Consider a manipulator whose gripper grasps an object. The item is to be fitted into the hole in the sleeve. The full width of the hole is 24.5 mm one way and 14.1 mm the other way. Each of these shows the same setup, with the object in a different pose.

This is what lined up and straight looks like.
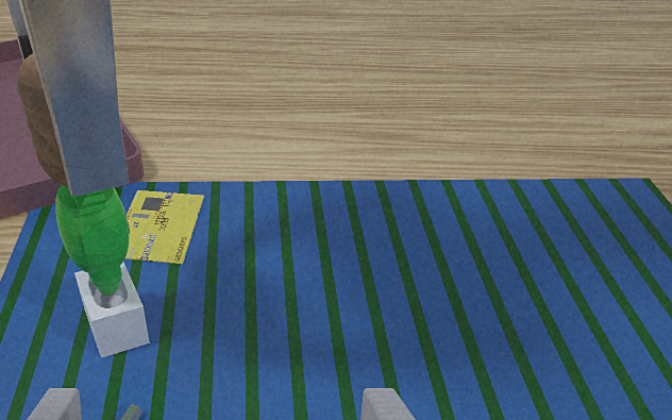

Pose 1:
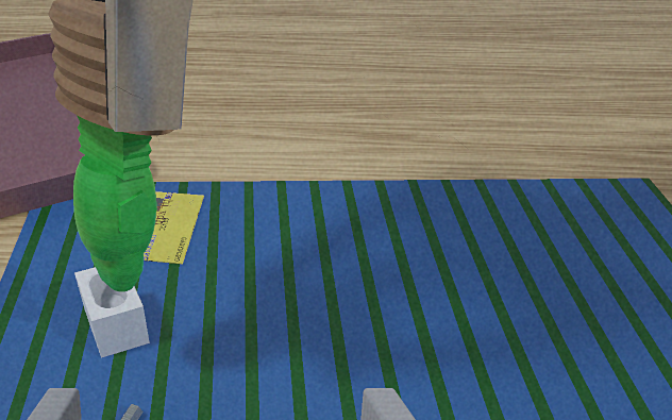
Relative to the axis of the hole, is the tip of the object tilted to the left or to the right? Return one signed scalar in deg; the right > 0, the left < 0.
-9
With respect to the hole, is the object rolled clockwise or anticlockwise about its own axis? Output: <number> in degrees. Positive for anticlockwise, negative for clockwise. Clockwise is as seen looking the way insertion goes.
18
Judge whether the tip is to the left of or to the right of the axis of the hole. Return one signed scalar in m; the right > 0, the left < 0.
0.004
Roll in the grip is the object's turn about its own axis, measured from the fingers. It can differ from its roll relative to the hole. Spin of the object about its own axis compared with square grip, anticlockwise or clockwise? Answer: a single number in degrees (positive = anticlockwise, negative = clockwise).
18
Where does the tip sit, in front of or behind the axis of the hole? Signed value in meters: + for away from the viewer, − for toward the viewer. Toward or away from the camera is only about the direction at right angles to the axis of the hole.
-0.027
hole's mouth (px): [107, 288]
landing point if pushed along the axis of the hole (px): [127, 329]

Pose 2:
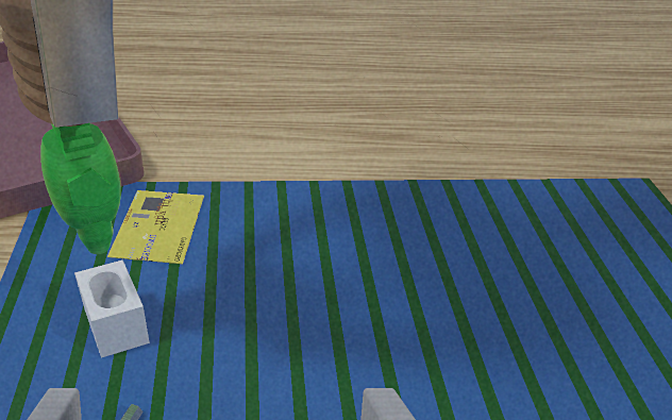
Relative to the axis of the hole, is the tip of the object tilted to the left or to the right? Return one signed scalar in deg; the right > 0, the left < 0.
0
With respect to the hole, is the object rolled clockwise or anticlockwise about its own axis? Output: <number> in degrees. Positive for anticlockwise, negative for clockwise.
0
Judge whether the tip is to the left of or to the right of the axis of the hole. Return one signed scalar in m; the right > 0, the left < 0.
0.000
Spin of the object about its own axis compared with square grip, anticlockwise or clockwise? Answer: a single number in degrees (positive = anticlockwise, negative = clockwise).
0
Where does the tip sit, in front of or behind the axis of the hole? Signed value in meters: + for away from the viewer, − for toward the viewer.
0.000
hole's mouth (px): [107, 288]
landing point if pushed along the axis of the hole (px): [107, 288]

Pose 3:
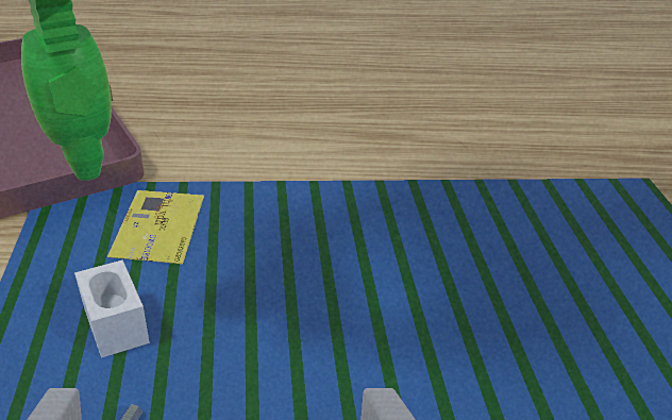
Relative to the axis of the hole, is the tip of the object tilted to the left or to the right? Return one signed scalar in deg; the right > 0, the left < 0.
0
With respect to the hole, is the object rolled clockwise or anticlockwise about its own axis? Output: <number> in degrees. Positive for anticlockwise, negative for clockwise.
-1
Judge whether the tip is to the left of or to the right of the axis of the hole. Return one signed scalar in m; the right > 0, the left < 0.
0.002
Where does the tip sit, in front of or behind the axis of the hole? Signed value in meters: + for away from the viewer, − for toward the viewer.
0.001
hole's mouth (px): [107, 288]
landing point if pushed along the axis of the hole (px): [112, 286]
